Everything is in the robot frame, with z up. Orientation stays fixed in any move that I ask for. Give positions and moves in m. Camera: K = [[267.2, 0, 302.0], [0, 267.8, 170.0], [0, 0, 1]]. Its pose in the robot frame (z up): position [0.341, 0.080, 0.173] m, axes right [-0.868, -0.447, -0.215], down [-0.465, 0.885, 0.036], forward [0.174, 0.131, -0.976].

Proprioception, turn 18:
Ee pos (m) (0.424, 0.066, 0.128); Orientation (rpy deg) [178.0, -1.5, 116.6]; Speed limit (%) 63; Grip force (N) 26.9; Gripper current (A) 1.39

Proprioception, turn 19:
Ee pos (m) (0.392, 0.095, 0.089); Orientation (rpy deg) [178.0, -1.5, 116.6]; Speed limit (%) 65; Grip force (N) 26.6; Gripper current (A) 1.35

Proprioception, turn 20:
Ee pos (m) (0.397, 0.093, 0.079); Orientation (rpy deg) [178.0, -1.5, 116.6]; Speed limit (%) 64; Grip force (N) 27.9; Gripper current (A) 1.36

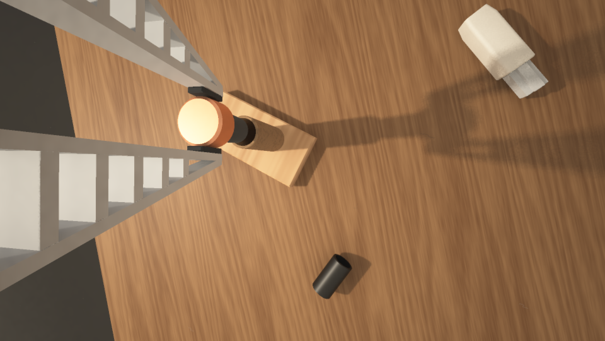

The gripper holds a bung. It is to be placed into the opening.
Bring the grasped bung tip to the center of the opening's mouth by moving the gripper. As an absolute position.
(0.397, 0.093, 0.072)
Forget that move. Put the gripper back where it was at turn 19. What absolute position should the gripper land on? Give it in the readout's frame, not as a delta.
(0.392, 0.095, 0.089)
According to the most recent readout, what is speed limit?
64%
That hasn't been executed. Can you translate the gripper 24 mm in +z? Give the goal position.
(0.397, 0.093, 0.103)
